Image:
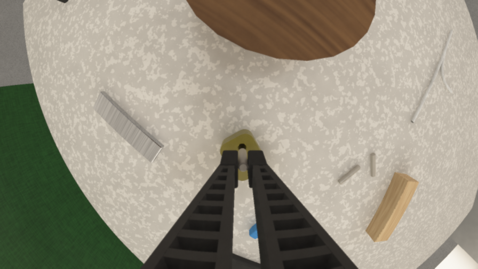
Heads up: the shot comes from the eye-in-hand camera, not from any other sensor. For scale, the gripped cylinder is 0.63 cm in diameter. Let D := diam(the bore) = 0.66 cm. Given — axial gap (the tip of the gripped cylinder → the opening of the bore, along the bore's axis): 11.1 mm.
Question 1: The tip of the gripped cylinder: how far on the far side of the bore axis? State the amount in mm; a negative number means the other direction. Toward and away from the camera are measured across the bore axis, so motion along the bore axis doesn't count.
0.0
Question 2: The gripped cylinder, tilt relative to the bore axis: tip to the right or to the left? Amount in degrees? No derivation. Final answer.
0 deg
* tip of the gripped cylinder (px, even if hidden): (242, 151)
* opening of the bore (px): (242, 147)
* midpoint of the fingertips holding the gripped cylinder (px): (242, 161)
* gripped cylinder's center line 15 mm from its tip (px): (242, 159)
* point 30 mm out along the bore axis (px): (242, 161)
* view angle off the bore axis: 18 deg
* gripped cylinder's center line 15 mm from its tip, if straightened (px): (242, 159)
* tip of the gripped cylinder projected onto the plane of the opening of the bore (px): (242, 147)
